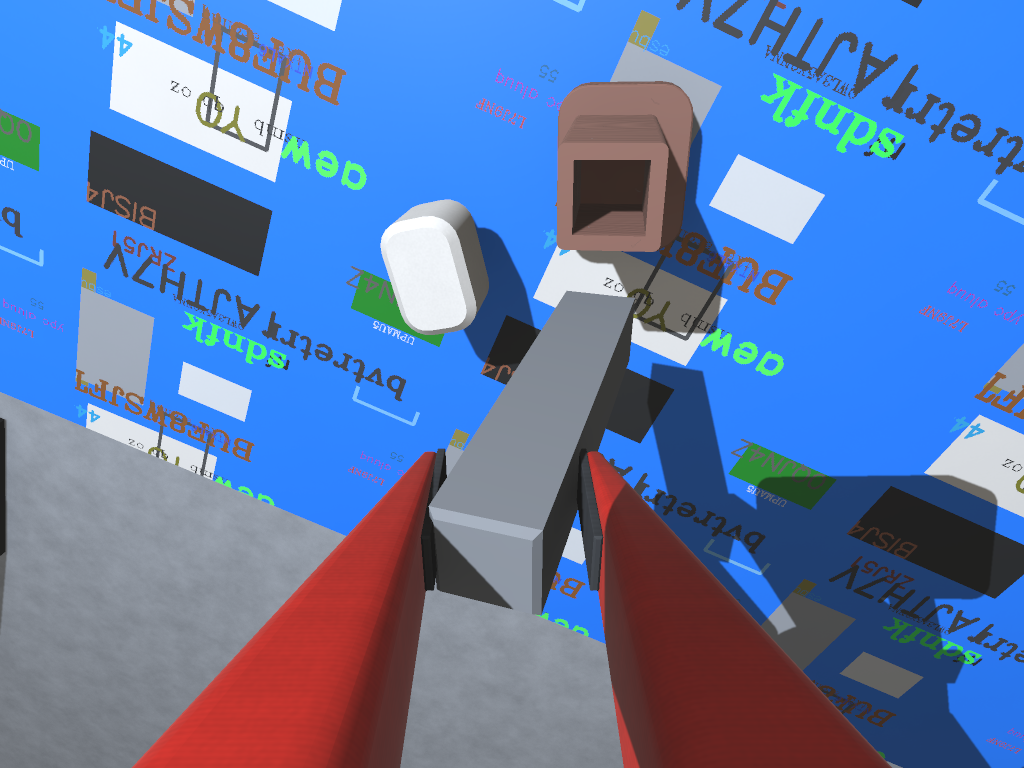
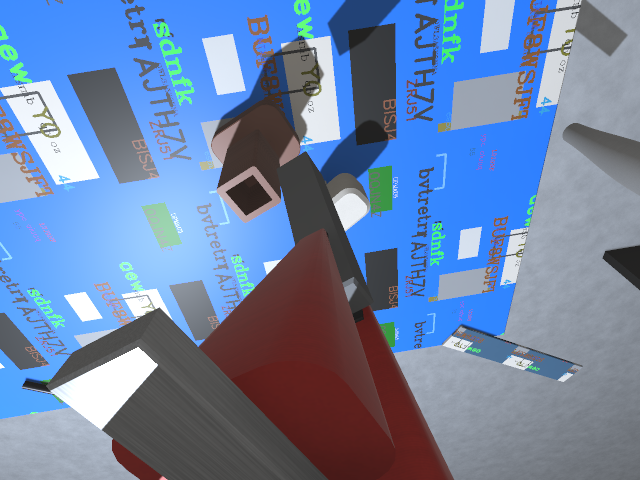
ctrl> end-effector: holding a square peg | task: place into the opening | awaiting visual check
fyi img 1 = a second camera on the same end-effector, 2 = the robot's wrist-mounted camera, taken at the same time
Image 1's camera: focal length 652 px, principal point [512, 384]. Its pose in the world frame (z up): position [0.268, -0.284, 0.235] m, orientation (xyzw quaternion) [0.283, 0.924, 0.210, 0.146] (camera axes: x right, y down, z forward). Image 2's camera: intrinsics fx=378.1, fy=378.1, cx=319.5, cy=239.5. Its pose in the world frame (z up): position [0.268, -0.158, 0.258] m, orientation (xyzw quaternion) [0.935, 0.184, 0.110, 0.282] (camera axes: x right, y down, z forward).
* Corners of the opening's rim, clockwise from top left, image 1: [573, 159], [651, 160], [645, 236], [572, 235]
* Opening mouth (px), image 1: [610, 198]

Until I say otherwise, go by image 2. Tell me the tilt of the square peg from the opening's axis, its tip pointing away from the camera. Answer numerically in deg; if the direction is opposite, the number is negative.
-6

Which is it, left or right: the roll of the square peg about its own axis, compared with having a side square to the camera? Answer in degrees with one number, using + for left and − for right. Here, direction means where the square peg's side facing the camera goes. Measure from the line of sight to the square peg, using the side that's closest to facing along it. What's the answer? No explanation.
15
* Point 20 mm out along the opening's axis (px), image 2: [247, 214]
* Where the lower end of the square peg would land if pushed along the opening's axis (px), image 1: [599, 318]
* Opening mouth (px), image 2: [249, 195]
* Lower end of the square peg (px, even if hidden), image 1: [599, 323]
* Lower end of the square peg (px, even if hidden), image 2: [299, 171]

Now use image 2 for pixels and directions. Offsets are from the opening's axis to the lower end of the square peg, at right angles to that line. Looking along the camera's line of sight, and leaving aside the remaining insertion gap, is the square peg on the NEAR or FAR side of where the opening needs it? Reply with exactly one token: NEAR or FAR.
NEAR

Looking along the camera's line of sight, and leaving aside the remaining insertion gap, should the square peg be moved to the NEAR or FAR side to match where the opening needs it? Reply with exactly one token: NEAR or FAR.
FAR

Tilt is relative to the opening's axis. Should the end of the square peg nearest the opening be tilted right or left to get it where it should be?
right
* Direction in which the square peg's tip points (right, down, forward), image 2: [-0.21, -0.65, 0.73]
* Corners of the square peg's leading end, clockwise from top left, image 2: [279, 168], [304, 152], [318, 173], [294, 188]
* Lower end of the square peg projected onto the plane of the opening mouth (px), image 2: [299, 168]

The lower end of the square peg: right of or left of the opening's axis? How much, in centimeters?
2.6 cm right

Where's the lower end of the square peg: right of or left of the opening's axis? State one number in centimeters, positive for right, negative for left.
2.6
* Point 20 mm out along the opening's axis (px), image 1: [608, 219]
